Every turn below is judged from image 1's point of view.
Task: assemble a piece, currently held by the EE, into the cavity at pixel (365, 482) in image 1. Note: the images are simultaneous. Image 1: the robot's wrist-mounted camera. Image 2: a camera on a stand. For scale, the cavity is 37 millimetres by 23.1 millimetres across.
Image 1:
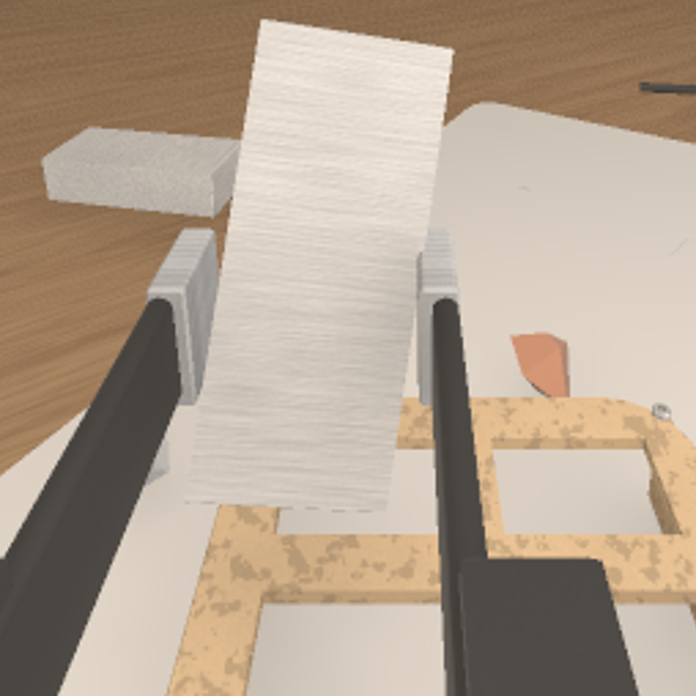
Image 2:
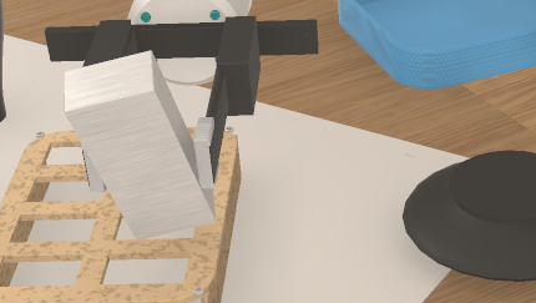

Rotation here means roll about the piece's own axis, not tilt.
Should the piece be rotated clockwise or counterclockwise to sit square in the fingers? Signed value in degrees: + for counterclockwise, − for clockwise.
-9
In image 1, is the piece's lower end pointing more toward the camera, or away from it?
Away
